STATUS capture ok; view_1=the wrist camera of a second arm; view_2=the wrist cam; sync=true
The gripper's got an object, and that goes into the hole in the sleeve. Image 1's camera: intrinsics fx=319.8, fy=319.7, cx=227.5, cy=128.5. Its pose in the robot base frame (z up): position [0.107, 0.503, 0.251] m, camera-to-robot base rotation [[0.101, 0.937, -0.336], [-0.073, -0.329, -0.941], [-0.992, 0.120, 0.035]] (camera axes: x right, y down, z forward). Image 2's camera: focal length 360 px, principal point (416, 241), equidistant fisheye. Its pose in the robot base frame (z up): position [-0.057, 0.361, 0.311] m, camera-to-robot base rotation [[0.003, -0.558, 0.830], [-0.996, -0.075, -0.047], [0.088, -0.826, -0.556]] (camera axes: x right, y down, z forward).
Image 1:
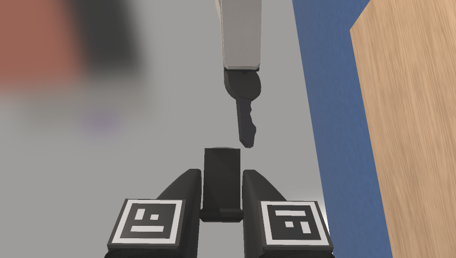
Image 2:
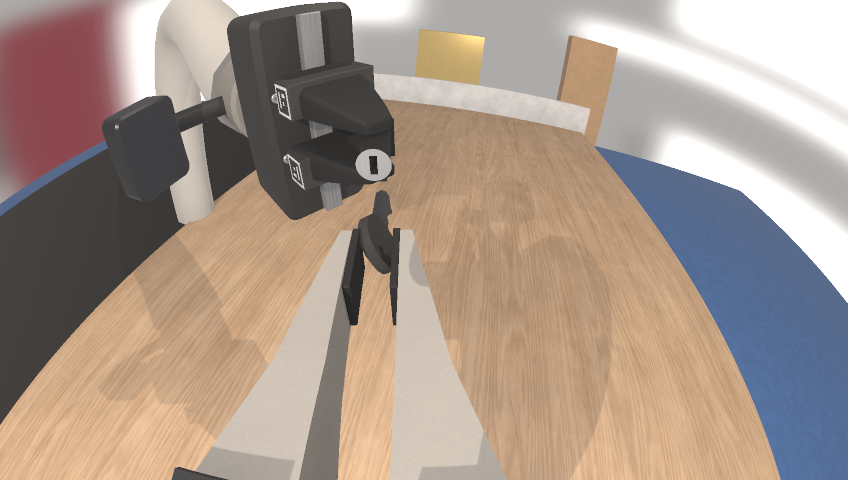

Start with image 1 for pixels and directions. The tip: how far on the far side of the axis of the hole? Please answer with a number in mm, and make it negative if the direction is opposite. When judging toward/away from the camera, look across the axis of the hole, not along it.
4
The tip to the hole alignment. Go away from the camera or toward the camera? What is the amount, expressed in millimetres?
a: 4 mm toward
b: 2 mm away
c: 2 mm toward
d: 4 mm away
a
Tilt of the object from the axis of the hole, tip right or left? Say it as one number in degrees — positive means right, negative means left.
5
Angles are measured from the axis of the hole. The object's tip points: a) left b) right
b
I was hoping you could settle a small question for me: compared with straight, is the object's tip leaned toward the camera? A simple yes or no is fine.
Yes
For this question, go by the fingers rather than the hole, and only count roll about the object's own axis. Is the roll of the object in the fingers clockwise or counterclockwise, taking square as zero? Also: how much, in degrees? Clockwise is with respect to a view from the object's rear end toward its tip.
Counterclockwise, 29 degrees
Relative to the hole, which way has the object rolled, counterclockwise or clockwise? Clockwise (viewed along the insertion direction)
Counterclockwise
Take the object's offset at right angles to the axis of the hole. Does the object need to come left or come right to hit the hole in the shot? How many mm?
Left, 12 mm
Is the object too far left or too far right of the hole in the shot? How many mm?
Right, 12 mm
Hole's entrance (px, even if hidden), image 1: (222, 151)
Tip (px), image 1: (249, 147)
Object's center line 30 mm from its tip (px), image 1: (243, 86)
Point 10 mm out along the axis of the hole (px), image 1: (222, 129)
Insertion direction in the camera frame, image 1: [-0.01, 0.94, -0.33]
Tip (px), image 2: (384, 195)
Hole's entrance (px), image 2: (373, 165)
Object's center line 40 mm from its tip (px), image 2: (377, 259)
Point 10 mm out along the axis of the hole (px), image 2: (370, 178)
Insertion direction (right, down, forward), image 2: [0.01, -0.65, 0.76]
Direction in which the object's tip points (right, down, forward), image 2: [-0.02, -0.58, 0.81]
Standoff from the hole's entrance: 3 mm
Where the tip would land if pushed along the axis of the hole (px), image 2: (385, 191)
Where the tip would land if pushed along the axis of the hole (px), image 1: (249, 154)
